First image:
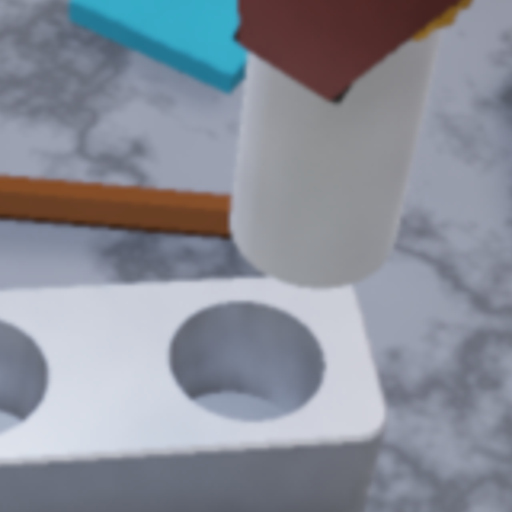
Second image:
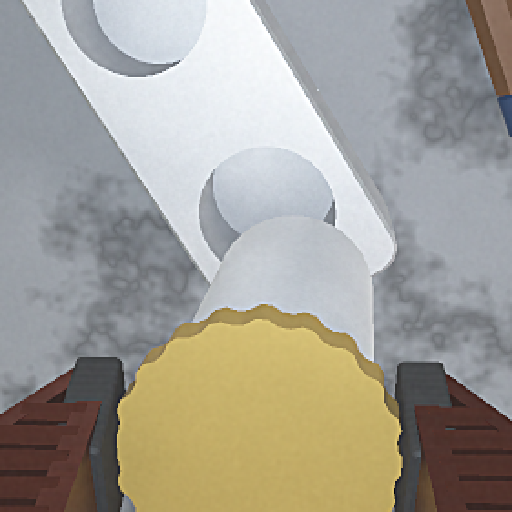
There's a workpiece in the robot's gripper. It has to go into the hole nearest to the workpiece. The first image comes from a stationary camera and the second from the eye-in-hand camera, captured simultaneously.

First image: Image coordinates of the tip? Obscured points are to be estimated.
[312, 229]
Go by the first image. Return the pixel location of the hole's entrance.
[247, 359]
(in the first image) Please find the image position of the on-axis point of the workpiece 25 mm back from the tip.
[329, 126]
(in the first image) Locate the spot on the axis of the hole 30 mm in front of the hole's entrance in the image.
[263, 248]
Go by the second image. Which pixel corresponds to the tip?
[295, 289]
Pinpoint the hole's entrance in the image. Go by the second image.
[267, 214]
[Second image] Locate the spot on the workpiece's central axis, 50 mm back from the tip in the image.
[267, 408]
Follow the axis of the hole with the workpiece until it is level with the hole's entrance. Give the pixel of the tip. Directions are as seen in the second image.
[299, 242]
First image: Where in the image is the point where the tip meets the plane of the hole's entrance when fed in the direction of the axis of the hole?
[291, 346]
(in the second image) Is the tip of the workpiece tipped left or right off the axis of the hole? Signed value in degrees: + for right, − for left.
3
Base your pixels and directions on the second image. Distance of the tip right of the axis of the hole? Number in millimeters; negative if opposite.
7.7
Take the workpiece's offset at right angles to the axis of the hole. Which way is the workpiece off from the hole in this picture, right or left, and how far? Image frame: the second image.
Right, 7.7 mm
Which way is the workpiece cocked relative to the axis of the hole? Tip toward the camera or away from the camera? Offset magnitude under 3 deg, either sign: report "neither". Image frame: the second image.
neither
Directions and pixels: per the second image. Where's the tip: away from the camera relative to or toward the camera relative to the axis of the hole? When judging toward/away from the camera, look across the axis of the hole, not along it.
Away
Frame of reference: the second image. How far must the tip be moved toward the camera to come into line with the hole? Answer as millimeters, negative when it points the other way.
5.2
